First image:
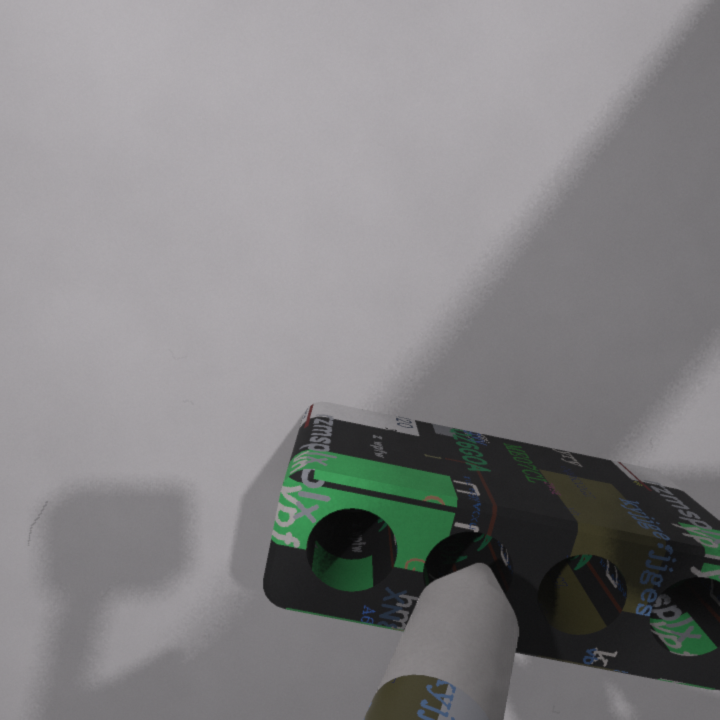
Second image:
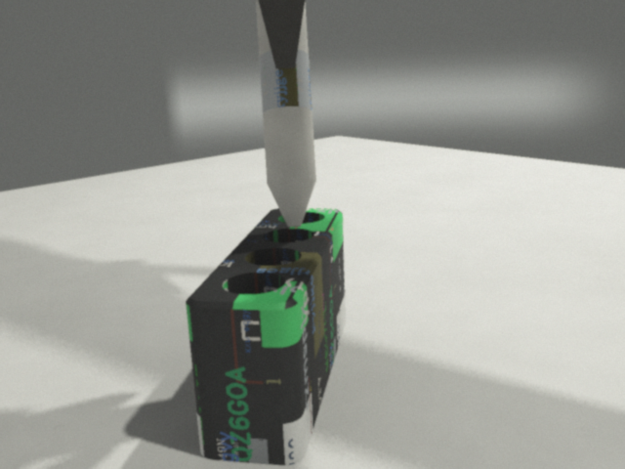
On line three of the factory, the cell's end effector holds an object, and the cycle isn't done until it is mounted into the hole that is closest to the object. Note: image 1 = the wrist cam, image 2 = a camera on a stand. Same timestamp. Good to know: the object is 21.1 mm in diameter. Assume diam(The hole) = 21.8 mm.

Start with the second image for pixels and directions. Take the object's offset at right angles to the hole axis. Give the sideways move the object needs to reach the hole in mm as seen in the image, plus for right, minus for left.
-2.5 mm

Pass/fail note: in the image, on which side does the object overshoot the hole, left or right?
Right

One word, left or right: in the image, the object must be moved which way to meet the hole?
left

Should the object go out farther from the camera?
Yes

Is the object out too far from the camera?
No

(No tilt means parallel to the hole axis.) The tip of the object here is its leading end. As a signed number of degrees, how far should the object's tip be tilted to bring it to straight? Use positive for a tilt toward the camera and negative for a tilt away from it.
-20°

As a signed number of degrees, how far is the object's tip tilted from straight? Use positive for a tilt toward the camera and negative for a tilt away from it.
+20°

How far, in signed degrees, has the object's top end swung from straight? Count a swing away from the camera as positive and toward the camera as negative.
+20°
